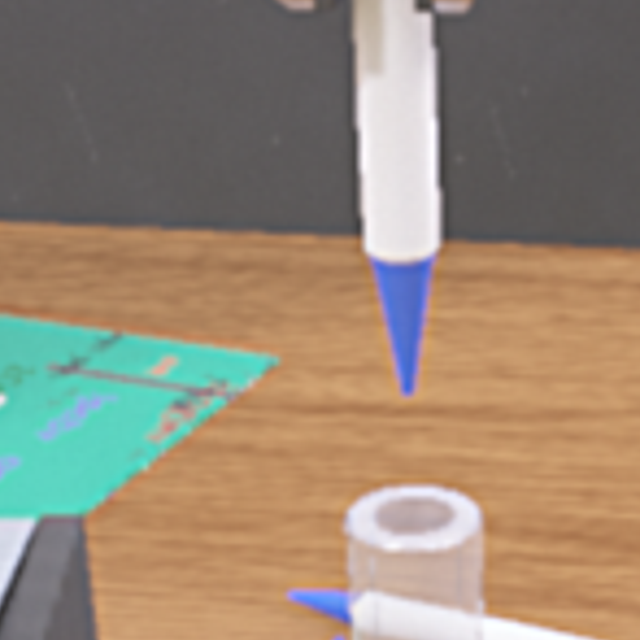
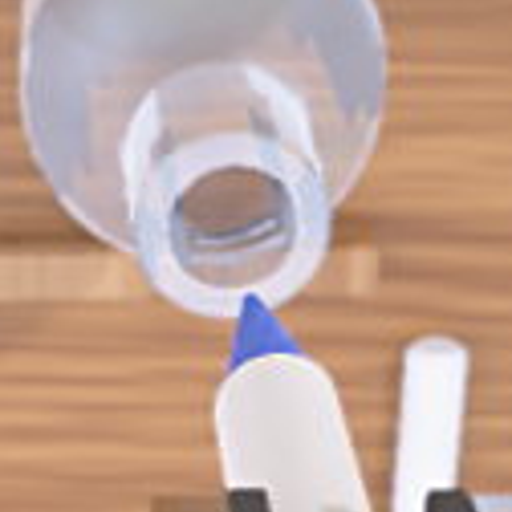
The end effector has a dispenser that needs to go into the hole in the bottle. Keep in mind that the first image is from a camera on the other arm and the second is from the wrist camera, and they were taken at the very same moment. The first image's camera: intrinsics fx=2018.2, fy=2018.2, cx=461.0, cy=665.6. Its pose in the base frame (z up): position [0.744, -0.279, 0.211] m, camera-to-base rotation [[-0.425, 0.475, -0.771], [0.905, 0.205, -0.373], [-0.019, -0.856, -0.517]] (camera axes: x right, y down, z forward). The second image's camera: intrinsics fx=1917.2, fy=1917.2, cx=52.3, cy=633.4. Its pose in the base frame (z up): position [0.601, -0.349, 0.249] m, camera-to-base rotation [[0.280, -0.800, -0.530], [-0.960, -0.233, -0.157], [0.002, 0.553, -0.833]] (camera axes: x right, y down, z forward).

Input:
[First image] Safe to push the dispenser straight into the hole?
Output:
Yes. It's lined up and straight, so slide it straight in.
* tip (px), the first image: (408, 393)
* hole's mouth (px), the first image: (413, 515)
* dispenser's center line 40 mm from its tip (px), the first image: (394, 47)
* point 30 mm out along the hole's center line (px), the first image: (405, 280)
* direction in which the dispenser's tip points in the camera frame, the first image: [0.02, 0.85, 0.52]
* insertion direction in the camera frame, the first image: [0.02, 0.86, 0.52]
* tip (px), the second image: (251, 301)
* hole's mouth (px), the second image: (232, 228)
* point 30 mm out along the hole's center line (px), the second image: (267, 392)
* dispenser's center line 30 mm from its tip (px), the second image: (296, 497)
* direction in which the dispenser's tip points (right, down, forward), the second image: [-0.01, -0.55, 0.84]
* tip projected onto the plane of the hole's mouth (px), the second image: (233, 219)
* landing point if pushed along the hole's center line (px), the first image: (412, 518)
